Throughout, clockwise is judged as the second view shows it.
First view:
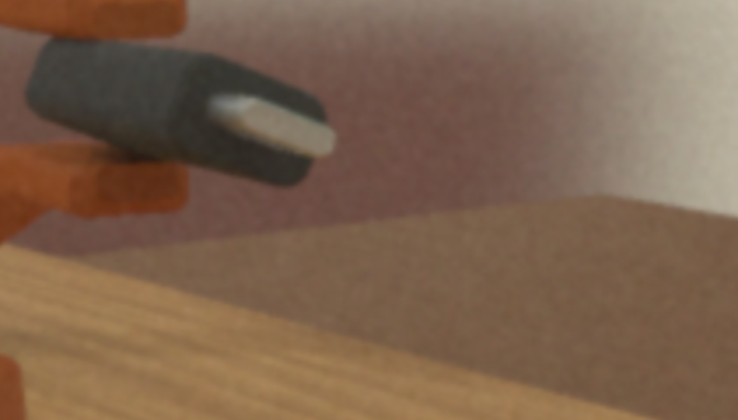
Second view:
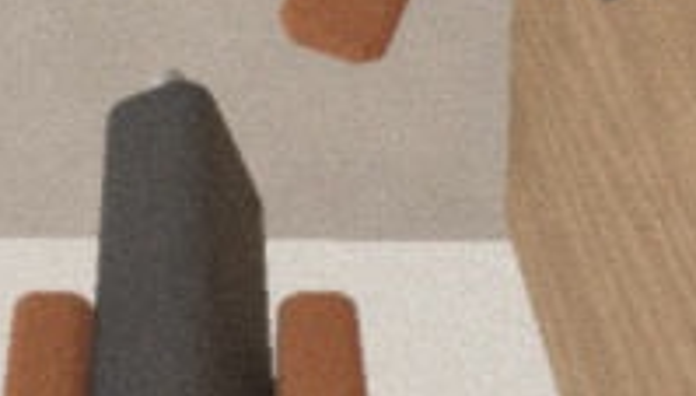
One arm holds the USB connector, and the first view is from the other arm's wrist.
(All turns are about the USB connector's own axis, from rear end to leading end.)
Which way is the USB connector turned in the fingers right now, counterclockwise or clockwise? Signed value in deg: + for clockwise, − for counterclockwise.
-22.6
